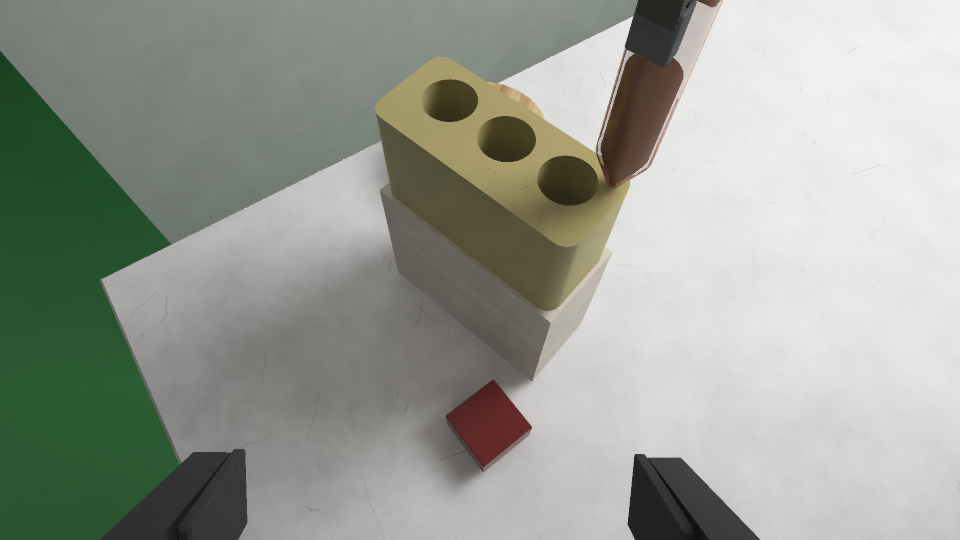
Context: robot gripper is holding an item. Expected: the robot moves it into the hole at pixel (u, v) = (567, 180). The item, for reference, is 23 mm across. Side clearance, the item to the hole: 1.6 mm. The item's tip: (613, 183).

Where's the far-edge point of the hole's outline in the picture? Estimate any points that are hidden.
(575, 156)
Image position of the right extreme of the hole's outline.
(597, 188)
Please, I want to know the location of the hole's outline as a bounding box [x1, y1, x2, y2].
[537, 155, 598, 205]
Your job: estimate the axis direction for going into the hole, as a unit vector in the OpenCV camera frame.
[-0.02, 0.47, 0.88]
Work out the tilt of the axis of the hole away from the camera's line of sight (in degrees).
37 degrees
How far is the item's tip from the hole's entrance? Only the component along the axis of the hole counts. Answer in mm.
0.1 mm
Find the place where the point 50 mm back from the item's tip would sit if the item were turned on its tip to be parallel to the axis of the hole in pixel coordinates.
(644, 98)
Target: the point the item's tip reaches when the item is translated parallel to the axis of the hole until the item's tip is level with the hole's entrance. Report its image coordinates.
(613, 183)
